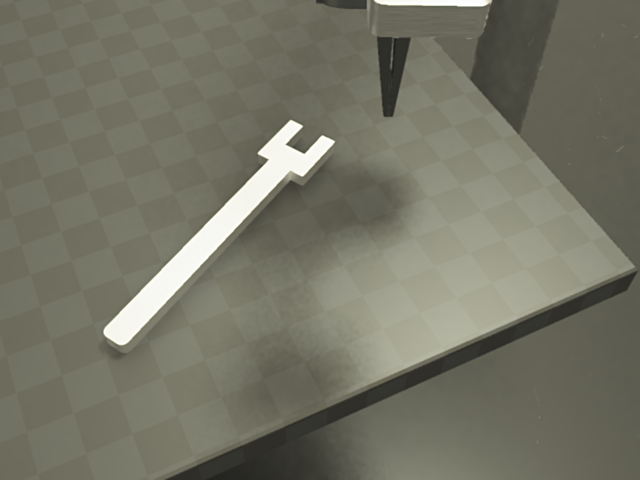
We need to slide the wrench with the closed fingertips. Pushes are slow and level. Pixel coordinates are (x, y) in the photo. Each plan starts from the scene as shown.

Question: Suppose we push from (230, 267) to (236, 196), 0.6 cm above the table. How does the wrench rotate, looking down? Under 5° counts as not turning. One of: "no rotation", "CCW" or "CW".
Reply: no rotation

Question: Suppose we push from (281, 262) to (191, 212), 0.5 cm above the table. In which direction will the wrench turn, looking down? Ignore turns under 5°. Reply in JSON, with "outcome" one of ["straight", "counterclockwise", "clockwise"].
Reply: {"outcome": "clockwise"}

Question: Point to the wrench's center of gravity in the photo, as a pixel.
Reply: (232, 219)

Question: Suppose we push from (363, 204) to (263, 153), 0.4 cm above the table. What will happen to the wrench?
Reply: It slides, and turns counterclockwise by about 20° (seen from above).

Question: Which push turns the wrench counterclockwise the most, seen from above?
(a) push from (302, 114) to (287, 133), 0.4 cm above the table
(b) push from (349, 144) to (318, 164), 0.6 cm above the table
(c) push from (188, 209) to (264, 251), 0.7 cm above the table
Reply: (c)

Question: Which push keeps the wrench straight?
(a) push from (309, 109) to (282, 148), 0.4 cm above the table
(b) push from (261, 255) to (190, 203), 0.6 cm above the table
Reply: (a)

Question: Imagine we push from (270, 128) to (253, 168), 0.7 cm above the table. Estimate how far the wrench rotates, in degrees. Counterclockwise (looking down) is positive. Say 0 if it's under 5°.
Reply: 0
